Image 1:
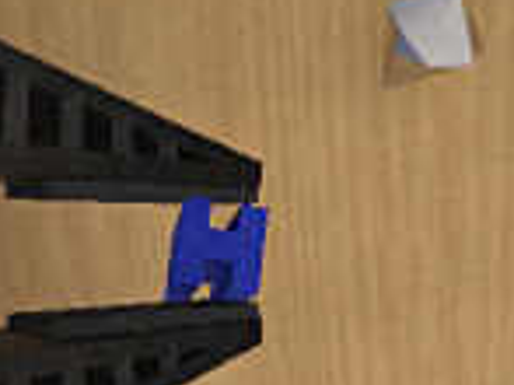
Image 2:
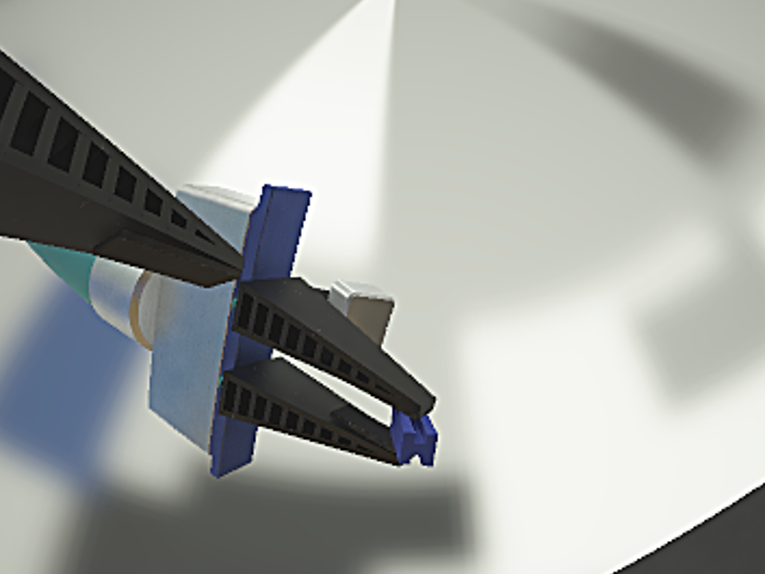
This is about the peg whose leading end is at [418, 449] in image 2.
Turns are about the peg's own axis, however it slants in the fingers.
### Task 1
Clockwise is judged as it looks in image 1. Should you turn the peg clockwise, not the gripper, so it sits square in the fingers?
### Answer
No

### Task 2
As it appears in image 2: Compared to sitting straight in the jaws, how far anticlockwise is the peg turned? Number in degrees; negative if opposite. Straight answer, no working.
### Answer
9

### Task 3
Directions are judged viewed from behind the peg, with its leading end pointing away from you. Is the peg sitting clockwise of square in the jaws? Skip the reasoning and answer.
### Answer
Yes

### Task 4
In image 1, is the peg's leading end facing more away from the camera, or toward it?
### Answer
Away

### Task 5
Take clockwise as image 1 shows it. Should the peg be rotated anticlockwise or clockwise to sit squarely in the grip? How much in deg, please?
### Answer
9° anticlockwise
